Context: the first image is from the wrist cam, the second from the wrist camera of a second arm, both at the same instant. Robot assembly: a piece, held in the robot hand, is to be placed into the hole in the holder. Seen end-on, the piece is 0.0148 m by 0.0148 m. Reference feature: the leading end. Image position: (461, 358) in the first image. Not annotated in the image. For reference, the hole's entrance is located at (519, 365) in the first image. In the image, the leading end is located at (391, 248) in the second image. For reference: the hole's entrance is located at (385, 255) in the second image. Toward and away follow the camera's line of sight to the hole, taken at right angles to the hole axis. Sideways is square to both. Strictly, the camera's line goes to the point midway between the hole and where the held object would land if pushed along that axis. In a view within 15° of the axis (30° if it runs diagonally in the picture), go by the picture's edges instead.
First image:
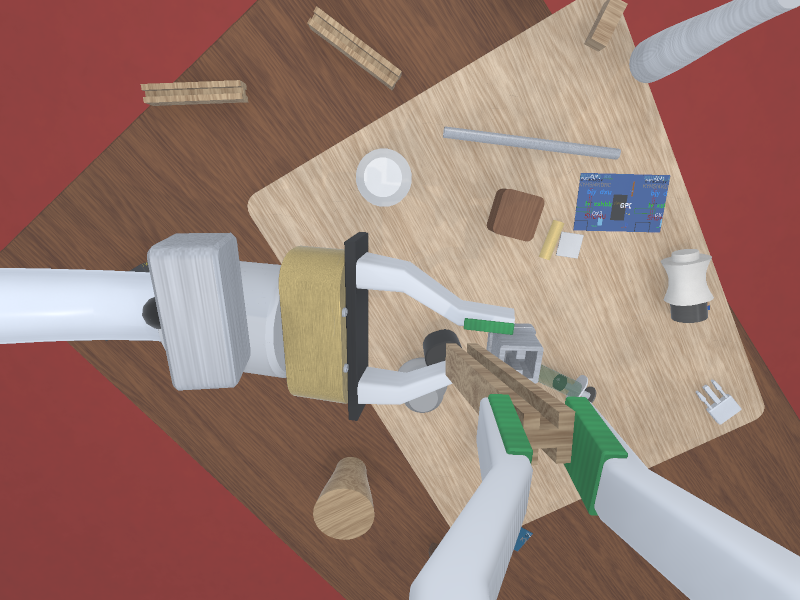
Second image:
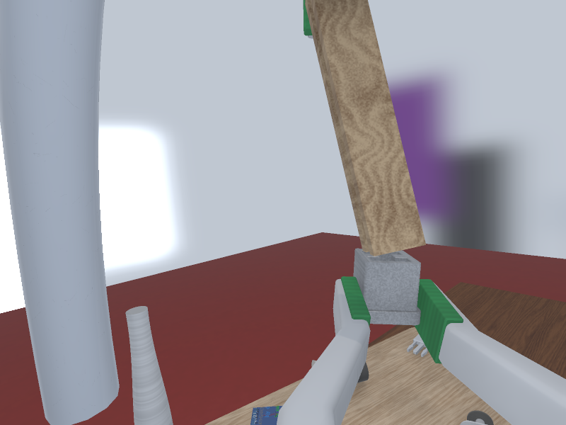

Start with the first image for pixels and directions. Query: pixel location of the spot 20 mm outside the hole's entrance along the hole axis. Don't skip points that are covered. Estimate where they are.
(530, 387)
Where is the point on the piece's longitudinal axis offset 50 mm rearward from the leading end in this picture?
(500, 394)
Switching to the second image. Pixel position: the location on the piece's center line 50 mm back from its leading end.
(354, 90)
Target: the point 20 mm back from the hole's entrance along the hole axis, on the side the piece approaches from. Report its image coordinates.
(389, 207)
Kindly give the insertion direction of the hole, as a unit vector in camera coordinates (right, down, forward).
[-0.03, 0.99, 0.14]
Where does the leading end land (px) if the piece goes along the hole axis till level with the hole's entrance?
(389, 281)
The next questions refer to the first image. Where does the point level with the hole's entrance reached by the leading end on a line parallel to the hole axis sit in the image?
(458, 348)
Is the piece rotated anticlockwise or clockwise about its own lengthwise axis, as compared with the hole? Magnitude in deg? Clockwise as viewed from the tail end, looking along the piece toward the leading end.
0°
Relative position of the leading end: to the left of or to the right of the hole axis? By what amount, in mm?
left, 25.4 mm
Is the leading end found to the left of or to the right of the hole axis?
left
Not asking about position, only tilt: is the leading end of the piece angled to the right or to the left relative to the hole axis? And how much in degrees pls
left, 14°
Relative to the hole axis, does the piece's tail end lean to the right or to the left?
right
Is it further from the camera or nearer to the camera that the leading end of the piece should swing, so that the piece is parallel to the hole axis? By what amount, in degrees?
nearer, 10°
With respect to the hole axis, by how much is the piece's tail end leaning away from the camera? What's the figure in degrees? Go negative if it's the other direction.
-10
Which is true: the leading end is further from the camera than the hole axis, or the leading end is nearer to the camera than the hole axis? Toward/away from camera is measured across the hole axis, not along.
nearer
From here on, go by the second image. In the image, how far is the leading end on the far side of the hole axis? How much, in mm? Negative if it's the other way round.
-32.3
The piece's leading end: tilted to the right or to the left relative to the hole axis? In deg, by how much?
right, 17°
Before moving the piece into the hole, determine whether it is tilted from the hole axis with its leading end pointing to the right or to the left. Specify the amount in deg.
right, 17°
